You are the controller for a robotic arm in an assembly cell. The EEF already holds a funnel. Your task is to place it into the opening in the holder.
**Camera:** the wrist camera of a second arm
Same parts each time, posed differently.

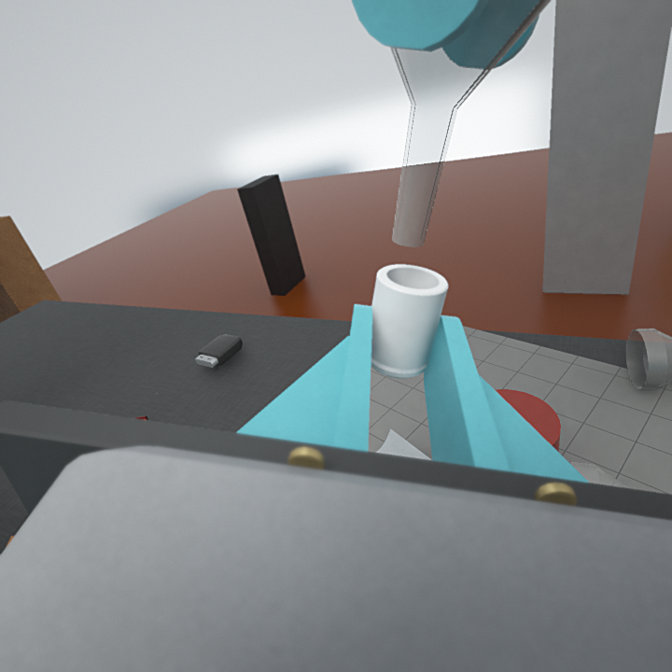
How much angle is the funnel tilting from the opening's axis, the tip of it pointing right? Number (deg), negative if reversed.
0
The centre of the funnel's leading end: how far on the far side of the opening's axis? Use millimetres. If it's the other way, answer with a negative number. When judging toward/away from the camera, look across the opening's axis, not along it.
+3.1
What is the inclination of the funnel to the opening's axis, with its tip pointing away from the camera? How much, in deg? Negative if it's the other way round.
0
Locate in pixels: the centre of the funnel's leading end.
(407, 241)
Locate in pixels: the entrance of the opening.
(412, 277)
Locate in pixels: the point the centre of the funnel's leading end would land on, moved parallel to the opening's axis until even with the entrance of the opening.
(402, 270)

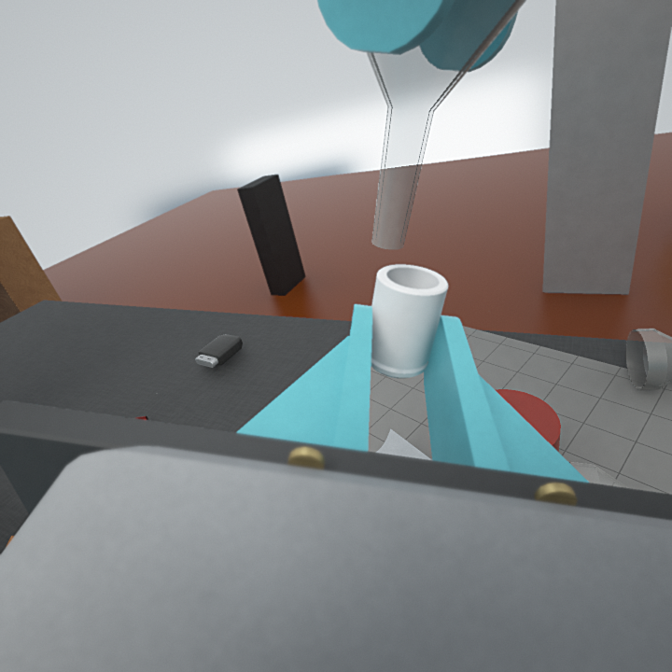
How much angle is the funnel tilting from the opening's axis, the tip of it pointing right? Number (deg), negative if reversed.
0
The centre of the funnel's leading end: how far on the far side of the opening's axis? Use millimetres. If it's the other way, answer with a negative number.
+1.8
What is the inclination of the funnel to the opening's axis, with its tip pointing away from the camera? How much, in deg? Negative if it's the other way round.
0
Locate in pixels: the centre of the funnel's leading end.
(387, 244)
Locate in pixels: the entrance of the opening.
(412, 277)
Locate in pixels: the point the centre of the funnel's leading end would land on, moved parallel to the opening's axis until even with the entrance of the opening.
(383, 269)

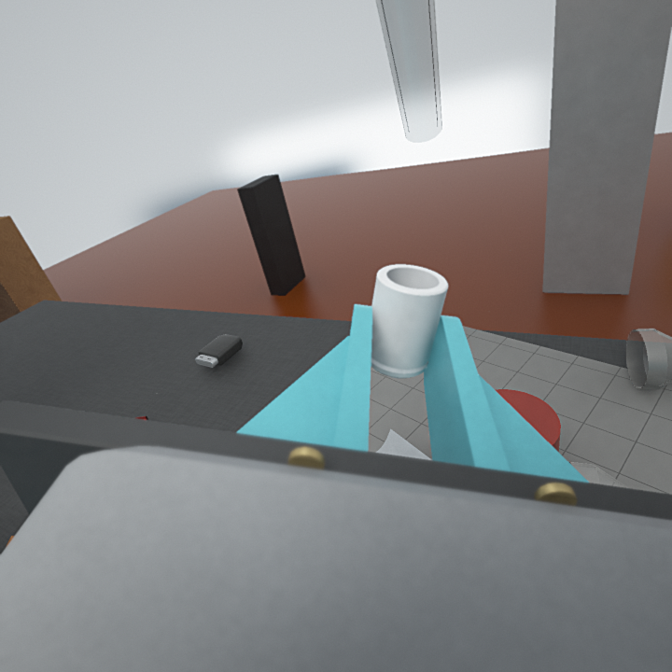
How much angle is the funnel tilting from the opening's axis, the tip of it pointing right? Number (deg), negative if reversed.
+16
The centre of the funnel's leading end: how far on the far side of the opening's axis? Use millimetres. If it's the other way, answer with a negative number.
+1.5
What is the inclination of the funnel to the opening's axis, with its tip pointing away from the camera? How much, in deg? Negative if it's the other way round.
+30
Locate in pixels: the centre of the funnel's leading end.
(423, 131)
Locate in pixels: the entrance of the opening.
(412, 277)
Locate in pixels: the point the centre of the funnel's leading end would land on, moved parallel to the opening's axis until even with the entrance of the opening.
(396, 272)

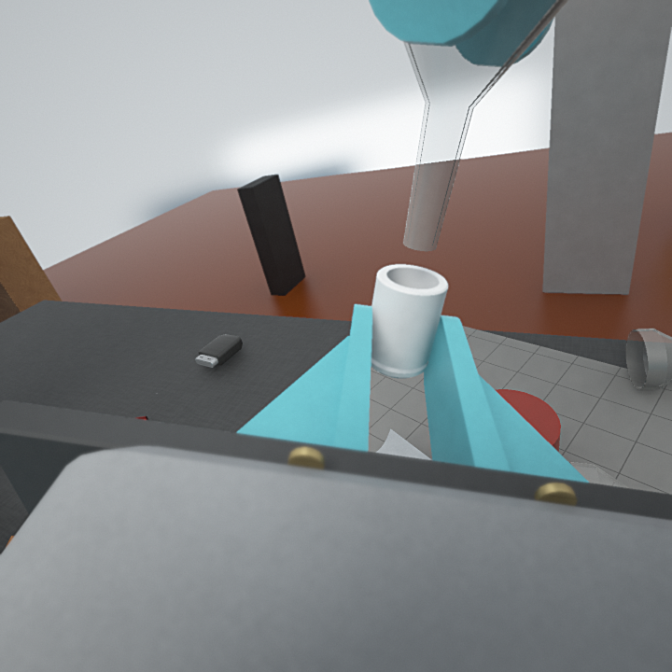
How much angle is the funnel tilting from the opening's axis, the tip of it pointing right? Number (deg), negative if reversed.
0
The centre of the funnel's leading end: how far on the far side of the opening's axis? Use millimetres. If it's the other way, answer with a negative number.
0.0
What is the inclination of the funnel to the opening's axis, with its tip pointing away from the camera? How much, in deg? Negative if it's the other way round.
0
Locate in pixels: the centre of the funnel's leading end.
(419, 245)
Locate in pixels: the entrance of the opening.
(412, 277)
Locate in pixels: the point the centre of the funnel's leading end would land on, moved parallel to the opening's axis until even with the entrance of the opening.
(412, 277)

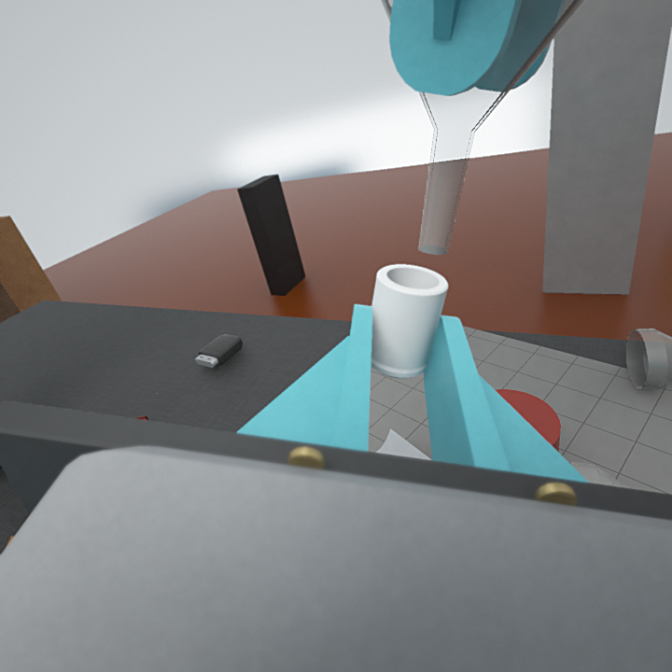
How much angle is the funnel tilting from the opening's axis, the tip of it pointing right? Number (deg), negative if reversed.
+3
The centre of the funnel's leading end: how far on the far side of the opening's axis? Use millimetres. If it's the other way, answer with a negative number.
+13.4
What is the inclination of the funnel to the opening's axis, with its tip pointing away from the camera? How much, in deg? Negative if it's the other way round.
-6
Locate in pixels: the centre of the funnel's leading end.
(432, 250)
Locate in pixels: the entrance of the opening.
(412, 277)
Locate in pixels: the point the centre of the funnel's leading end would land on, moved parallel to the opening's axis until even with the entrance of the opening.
(430, 260)

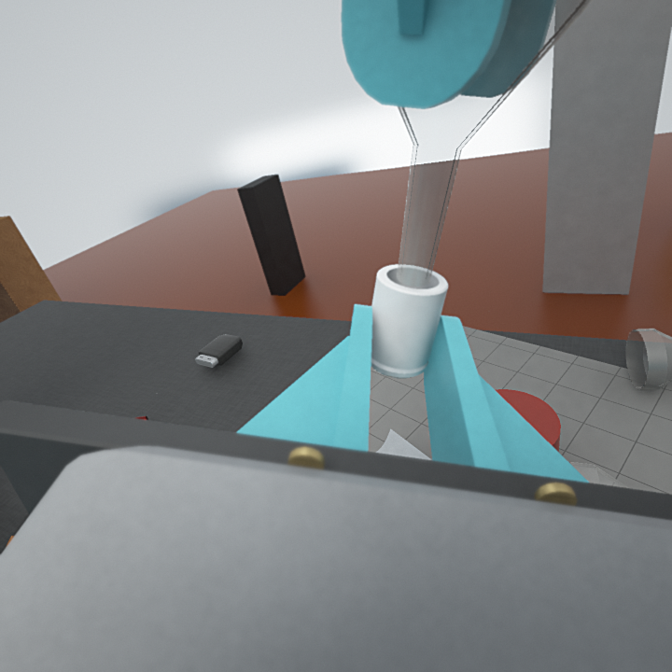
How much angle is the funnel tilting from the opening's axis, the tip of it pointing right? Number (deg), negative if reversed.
+2
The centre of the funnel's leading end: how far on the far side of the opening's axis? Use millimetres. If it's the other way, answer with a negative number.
-3.5
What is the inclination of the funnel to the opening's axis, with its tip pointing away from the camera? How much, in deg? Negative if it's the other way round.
+2
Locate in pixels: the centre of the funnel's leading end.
(413, 279)
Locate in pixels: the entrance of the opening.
(412, 277)
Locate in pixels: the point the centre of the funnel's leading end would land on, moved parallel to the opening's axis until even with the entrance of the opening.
(412, 283)

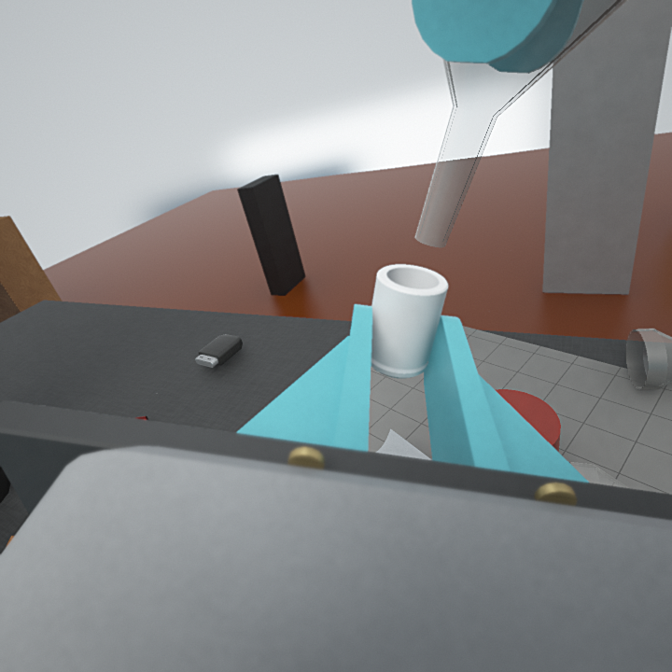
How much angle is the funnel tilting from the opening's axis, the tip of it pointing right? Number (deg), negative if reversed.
-6
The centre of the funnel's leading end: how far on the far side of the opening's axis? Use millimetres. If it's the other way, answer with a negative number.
+6.0
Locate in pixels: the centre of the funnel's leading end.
(430, 241)
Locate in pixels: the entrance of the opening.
(412, 277)
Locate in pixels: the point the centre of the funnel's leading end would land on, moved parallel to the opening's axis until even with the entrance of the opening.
(423, 270)

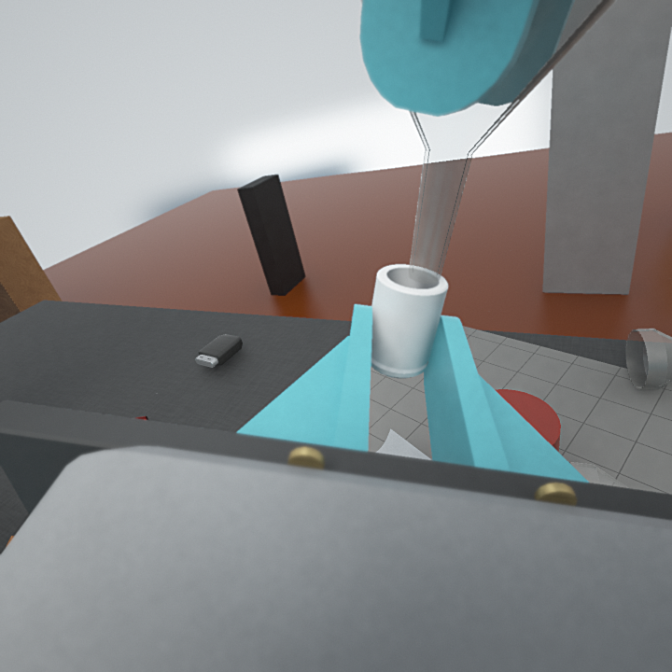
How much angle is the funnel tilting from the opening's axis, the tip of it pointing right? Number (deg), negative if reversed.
+2
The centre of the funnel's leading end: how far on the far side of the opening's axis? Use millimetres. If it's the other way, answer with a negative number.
+1.1
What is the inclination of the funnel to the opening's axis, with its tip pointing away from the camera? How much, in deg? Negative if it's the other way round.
+7
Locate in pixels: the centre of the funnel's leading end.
(424, 275)
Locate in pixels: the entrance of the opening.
(412, 277)
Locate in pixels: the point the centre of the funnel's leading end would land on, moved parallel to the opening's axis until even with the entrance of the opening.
(423, 278)
